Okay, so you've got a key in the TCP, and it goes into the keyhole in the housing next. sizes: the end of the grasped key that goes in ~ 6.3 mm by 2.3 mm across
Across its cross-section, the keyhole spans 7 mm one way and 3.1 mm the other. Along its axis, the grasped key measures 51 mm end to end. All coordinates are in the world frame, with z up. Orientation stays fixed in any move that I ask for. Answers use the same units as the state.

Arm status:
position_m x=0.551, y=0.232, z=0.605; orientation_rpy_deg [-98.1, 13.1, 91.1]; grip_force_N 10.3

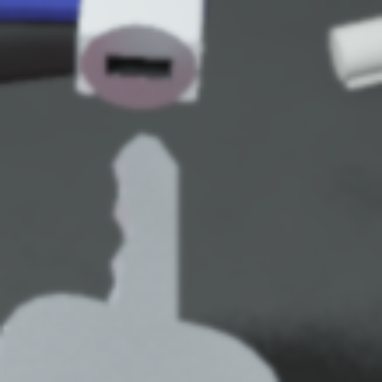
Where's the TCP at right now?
x=0.551, y=0.232, z=0.605
